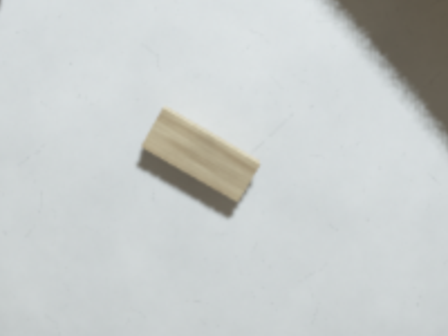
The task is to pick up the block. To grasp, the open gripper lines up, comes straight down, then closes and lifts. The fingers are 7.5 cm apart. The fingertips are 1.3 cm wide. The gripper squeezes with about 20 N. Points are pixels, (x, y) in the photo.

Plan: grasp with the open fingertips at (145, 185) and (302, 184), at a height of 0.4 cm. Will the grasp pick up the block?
No
